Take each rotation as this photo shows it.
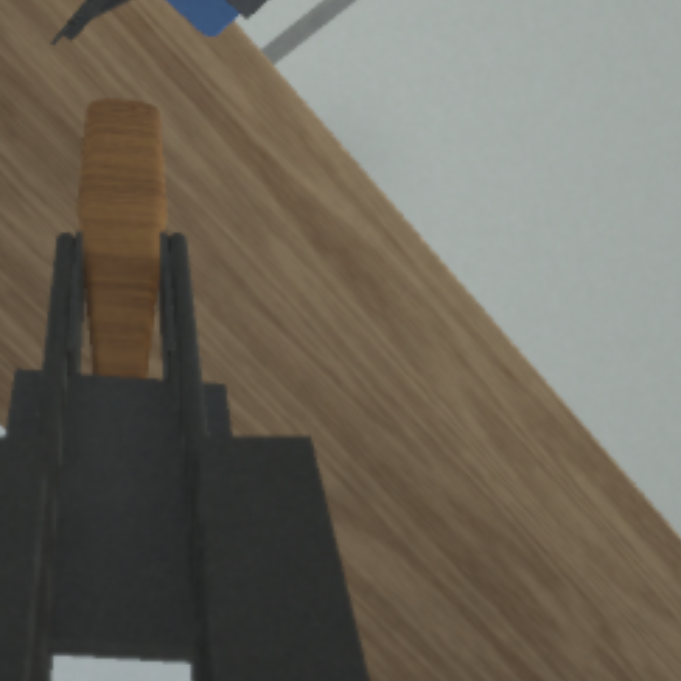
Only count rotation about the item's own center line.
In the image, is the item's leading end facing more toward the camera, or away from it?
away
